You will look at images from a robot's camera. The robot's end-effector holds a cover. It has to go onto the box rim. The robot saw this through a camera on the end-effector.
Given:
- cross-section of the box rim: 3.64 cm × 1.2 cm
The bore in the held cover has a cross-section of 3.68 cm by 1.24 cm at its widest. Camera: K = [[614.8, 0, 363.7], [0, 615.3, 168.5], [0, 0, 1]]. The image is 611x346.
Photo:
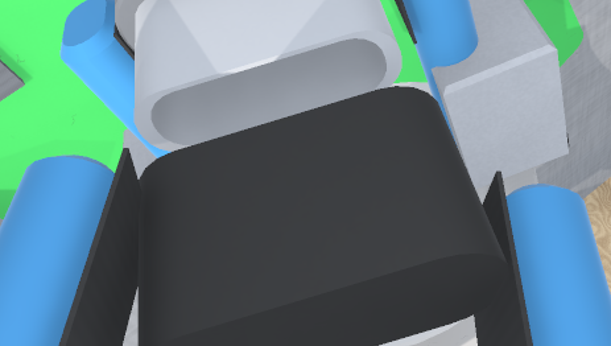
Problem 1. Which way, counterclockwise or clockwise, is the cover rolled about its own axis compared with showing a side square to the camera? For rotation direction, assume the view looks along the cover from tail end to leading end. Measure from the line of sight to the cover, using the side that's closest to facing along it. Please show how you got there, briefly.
Across its leading end, its midline runs from (147, 202) to (440, 114)
Square to the camera, that would run from (138, 189) to (441, 129)
So it's rolled about 8° counterclockwise
Answer: counterclockwise
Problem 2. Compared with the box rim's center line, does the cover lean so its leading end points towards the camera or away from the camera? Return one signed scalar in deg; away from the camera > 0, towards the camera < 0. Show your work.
Leading end at (293, 158)
20 mm back along its center line: (321, 292)
If it were straight, that would be at (320, 292)
The difference has a component of 0.1 px towards the camera
At about 4.26 px/mm, that's 0.1 / 4.26 = 0.0 mm
Its tail end leans asin(0.0 / 20) = 0° that way
Answer: 0
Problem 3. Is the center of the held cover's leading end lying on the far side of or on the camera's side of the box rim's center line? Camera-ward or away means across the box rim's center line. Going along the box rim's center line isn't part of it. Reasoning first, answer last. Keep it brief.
Leading end at (293, 158), box rim at (270, 94)
Gap along the axis ≈ 7.8 mm
Pushed straight on, it lands at (285, 116)
Its miss has a component of 24.3 px away from the camera
Scale that way ≈ 5.26 px/mm
Offset = 24.3 / 5.26 = 4.6 mm
Answer: far side
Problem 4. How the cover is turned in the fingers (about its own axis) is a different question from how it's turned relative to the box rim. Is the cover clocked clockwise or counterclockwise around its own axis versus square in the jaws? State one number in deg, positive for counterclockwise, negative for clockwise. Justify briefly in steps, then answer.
Across its leading end, its midline runs from (147, 202) to (440, 114)
Square in the fingers, that would run from (132, 175) to (438, 143)
So it's rolled about 17° counterclockwise
Answer: 17
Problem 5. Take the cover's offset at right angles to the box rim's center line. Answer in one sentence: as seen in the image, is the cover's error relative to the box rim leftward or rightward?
Its error is rightward.
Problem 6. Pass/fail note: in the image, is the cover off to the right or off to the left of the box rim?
Off to the right
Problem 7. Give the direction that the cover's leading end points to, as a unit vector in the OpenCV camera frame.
[-0.22, -0.76, 0.61]
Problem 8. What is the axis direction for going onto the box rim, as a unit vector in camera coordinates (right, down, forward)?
[-0.22, -0.76, 0.61]
